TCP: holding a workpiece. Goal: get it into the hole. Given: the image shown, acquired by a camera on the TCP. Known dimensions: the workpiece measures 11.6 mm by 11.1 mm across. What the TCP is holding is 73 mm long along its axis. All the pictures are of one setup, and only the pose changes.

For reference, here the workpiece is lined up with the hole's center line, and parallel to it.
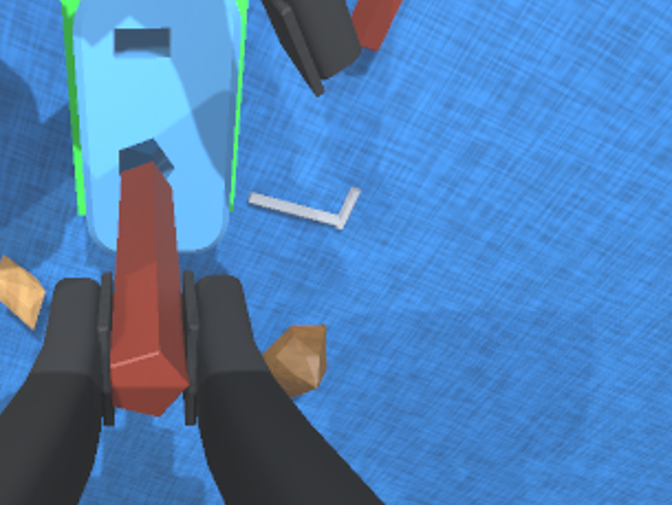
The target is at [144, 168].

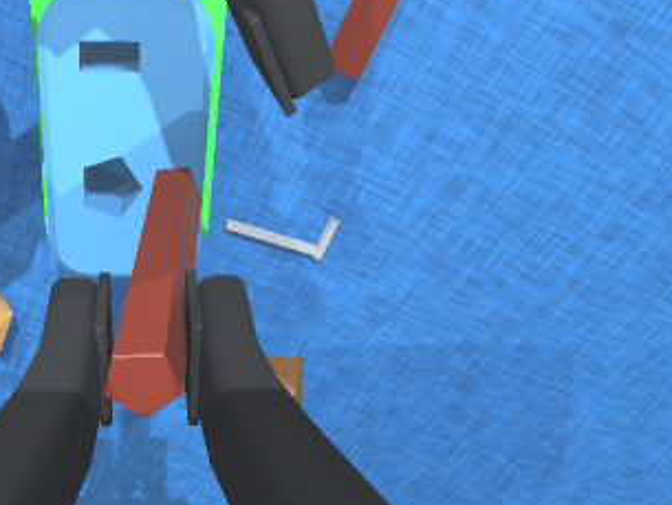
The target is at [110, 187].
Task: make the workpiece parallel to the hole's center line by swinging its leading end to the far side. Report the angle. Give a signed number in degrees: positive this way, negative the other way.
1.3

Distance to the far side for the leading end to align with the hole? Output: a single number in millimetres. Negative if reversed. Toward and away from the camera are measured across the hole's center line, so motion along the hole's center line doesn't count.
0

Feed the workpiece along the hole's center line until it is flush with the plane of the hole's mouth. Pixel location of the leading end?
[174, 189]

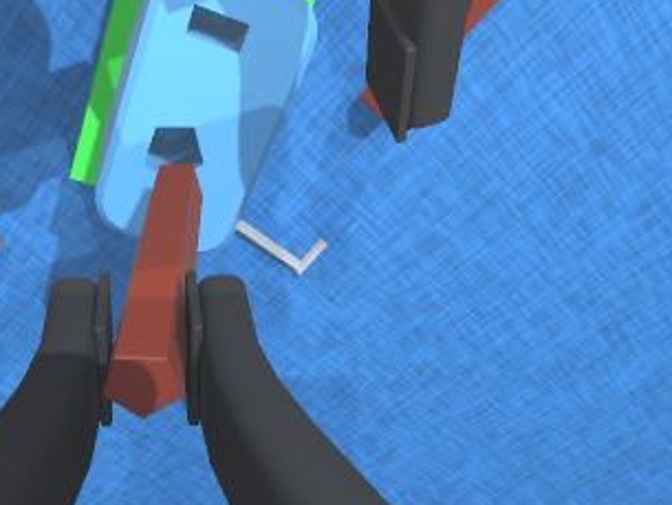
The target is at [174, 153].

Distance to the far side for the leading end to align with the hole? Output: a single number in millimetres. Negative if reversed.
-4

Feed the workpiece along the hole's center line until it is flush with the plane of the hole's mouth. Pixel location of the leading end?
[175, 171]

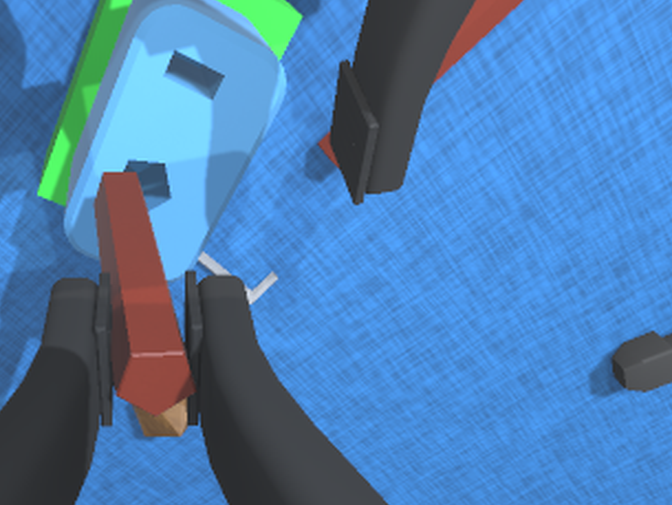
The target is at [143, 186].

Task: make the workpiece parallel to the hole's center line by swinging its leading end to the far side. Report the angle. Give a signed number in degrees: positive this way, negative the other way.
-0.8

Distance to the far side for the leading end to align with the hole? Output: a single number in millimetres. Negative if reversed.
2

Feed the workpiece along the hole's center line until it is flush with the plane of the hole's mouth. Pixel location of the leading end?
[119, 177]

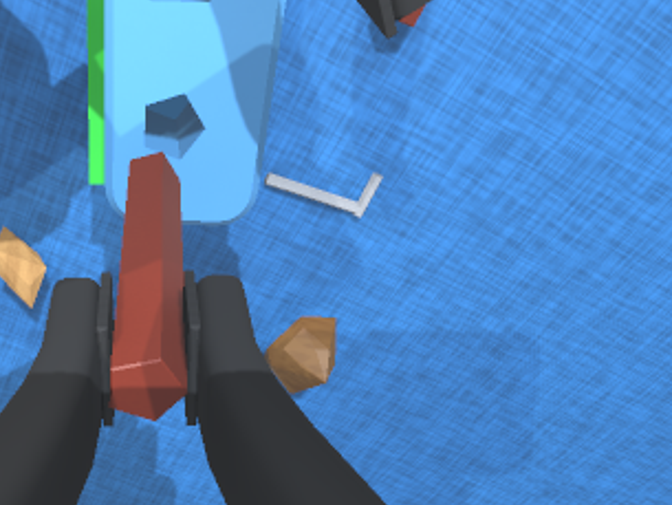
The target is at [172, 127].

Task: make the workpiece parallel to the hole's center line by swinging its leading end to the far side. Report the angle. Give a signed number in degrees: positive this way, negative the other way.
2.4

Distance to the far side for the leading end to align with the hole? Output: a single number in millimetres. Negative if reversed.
-9

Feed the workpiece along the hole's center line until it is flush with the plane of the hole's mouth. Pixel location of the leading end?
[151, 169]

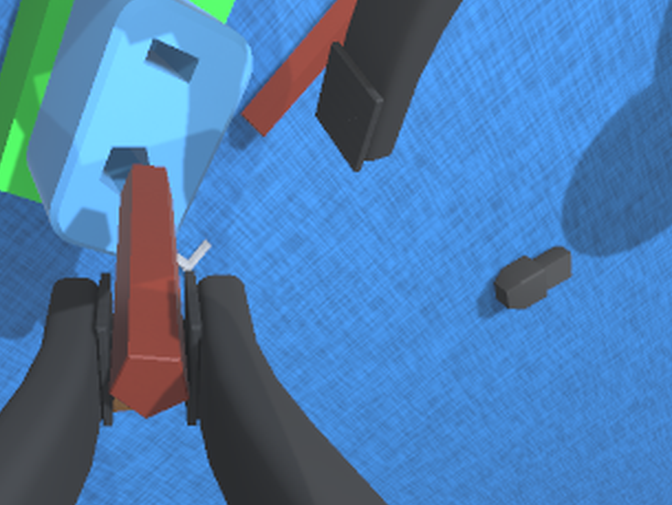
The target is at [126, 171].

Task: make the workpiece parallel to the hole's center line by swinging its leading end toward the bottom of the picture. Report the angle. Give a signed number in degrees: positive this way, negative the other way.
-1.7

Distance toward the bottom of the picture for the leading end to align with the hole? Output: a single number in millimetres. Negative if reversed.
4

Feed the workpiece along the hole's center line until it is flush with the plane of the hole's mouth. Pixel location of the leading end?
[125, 156]
